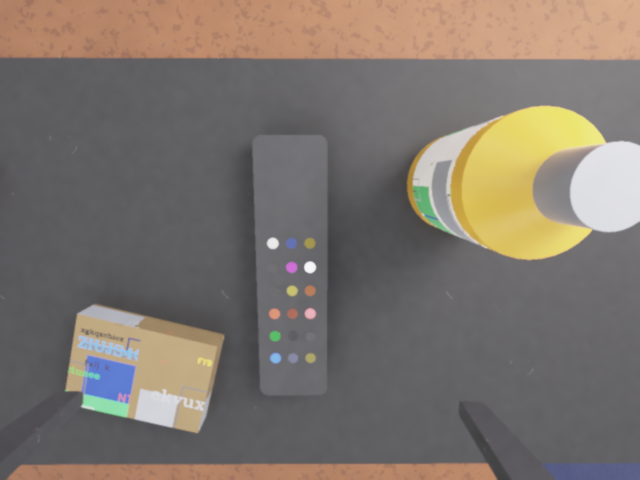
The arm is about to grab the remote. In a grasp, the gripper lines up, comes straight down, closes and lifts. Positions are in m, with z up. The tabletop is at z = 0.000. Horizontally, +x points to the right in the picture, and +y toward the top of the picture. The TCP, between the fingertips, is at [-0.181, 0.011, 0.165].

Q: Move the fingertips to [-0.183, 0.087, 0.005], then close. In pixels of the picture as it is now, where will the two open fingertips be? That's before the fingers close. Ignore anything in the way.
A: [224, 146] and [368, 150]

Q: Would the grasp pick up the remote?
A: Yes

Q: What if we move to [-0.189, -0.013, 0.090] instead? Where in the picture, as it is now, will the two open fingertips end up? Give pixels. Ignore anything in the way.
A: [174, 348] and [377, 354]

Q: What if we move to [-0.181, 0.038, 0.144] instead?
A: [117, 272] and [438, 281]
